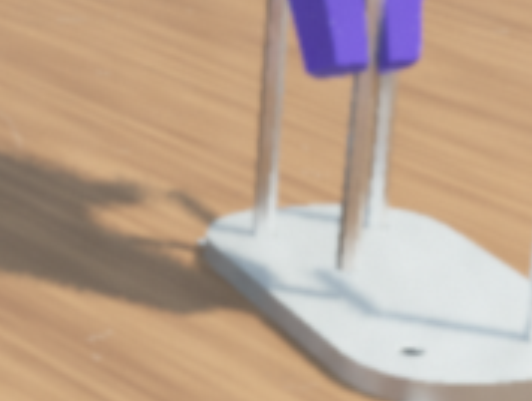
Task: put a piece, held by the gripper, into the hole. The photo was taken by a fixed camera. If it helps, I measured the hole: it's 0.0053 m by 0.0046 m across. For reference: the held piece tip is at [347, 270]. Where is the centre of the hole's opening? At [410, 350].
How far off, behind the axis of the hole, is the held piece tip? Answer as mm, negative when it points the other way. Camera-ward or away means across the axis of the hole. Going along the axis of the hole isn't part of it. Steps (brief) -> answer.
Bottom at [347, 270], hole at [410, 350]
Gap along the axis ≈ 5.7 mm
Pushed straight in, it lands at [344, 298]
Its miss has a component of 46.8 px away from the viewer
Scale that way ≈ 1.82 px/mm
Offset = 46.8 / 1.82 = 25.7 mm
Answer: +25.7
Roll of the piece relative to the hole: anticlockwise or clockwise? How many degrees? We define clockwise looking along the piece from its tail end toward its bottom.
Unclear from this view: somewhere between 11° clockwise and 47° anticlockwise. A closer look or another angle would help.
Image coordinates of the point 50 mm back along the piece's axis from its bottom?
[371, 11]
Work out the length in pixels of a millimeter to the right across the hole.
5.6
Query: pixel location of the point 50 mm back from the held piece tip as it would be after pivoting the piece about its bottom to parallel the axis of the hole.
[368, 11]
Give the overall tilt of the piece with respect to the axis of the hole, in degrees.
1°
